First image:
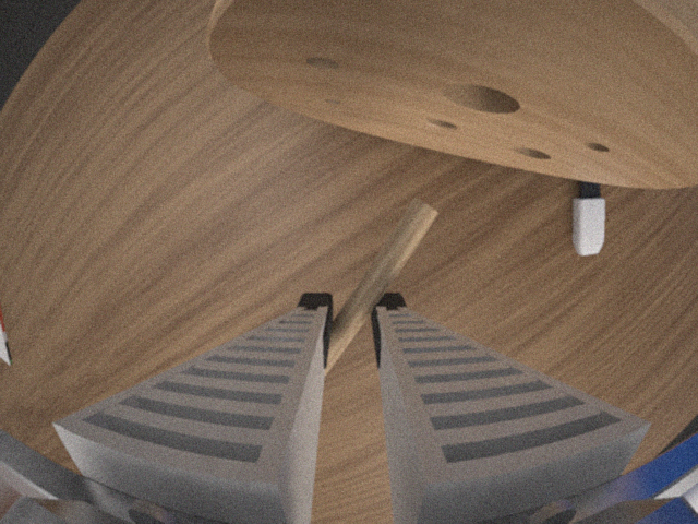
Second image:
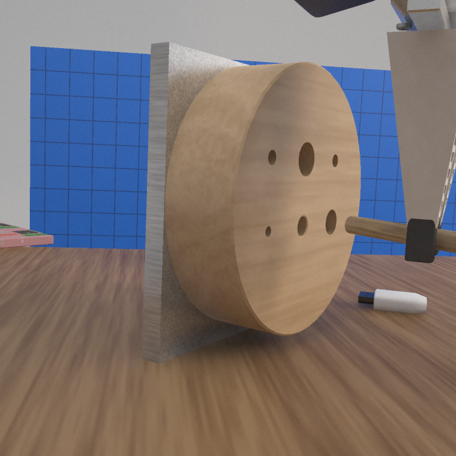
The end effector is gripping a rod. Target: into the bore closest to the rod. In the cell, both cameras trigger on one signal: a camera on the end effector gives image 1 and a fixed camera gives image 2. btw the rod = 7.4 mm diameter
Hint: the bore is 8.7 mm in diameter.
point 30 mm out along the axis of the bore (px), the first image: [418, 231]
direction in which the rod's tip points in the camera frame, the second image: [-0.55, -0.13, 0.82]

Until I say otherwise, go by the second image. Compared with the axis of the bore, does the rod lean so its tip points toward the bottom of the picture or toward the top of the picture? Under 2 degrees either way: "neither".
up
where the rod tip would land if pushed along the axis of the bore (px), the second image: [303, 219]
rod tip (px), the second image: [351, 224]
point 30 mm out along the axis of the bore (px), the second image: [368, 234]

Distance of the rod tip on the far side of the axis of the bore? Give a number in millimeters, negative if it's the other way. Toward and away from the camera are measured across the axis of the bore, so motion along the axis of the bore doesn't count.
0
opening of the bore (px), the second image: [302, 226]
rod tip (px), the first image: [426, 205]
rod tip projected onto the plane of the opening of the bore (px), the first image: [442, 122]

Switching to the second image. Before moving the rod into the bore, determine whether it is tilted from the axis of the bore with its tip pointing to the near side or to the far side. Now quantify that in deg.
far side, 21.3 degrees

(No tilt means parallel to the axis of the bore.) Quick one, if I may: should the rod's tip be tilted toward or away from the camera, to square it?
Toward
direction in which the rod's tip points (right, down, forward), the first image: [0.53, -0.82, -0.20]
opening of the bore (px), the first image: [440, 124]
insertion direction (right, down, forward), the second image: [-0.82, -0.10, 0.56]
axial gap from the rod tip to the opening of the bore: 22 mm
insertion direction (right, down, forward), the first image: [0.19, -0.96, -0.23]
